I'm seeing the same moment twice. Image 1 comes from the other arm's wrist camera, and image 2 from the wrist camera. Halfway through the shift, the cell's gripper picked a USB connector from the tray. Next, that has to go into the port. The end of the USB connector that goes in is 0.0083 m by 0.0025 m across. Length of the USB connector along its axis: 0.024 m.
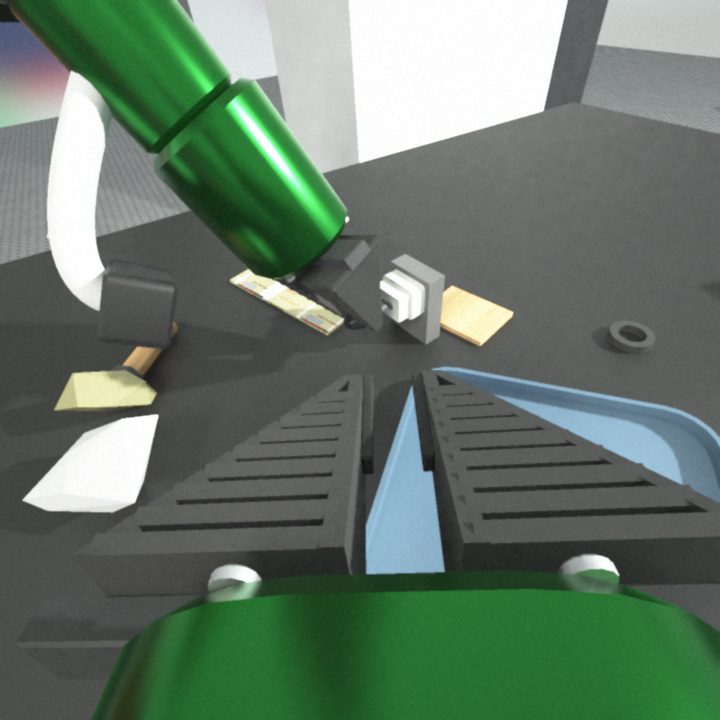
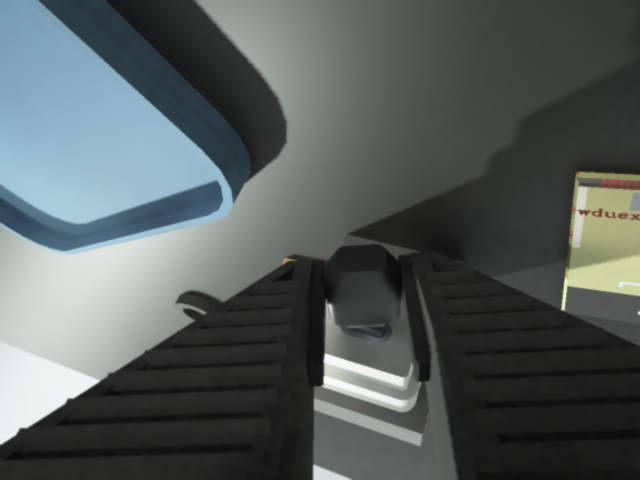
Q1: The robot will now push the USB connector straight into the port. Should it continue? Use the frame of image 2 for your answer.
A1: Not yet. Turn the USB connector 21° clockwise, as seen from its tail end. Then push it straight in.
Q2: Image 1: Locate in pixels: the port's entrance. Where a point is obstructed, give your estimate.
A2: [386, 303]
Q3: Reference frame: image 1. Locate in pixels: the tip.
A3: [383, 305]
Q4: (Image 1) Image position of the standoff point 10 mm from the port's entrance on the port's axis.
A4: [372, 311]
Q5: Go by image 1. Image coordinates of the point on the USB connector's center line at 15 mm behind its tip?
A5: [361, 317]
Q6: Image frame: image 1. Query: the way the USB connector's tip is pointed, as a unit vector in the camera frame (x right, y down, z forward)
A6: [0.79, -0.47, 0.38]
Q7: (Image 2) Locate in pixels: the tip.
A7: [365, 322]
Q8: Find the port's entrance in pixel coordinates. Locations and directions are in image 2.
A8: [365, 327]
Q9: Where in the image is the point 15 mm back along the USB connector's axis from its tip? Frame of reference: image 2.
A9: [362, 285]
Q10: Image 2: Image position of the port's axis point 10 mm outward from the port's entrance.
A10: [363, 305]
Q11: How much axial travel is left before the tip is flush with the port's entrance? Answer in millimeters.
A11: 3 mm
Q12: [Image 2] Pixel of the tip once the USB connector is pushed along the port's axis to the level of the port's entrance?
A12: [365, 327]
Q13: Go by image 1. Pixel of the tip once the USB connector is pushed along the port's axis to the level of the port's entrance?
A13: [386, 303]
